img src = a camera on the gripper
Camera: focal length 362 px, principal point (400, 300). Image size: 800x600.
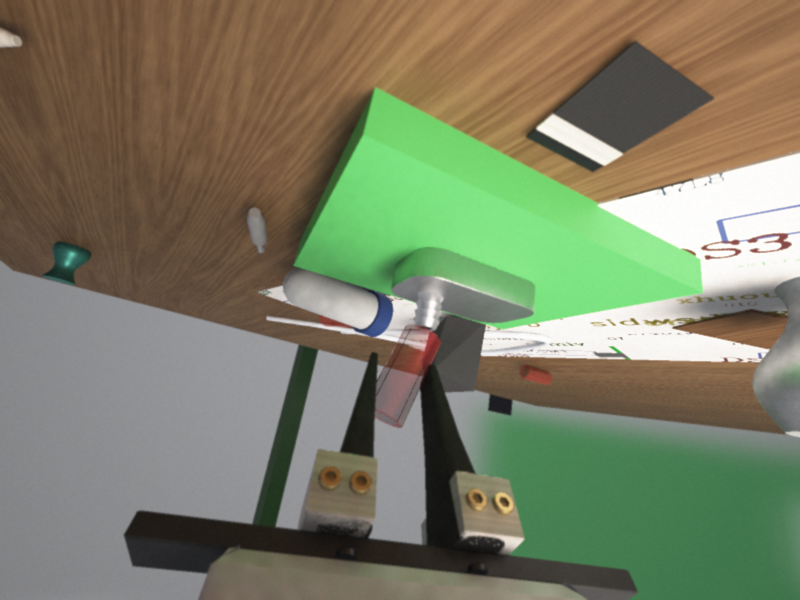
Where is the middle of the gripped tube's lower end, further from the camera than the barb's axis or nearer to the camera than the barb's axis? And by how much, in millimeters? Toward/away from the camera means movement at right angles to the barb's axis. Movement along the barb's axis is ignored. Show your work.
Leading end at (422, 335), barb at (425, 327)
Gap along the axis ≈ 3.2 mm
Pushed straight on, it lands at (423, 328)
Its miss has a component of 1.1 px further from the camera
Scale that way ≈ 0.48 px/mm
Offset = 1.1 / 0.48 = 2.3 mm
=> further, 2.3 mm
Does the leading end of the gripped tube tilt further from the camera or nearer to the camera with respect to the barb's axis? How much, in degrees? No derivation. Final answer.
further, 14 degrees
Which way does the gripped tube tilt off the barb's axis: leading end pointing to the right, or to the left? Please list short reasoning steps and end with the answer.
Leading end at (422, 335)
30 mm back along its center line: (394, 393)
If it were straight, that would be at (411, 402)
The difference has a component of 18.7 px to the left
At about 2.33 px/mm, that's 18.7 / 2.33 = 8.0 mm
Its rear end leans asin(8.0 / 30) = 15° that way, so its leading end points to the right
=> right
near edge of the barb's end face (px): (425, 325)
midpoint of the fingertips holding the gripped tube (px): (399, 369)
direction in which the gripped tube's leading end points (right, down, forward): [0.43, -0.77, 0.47]
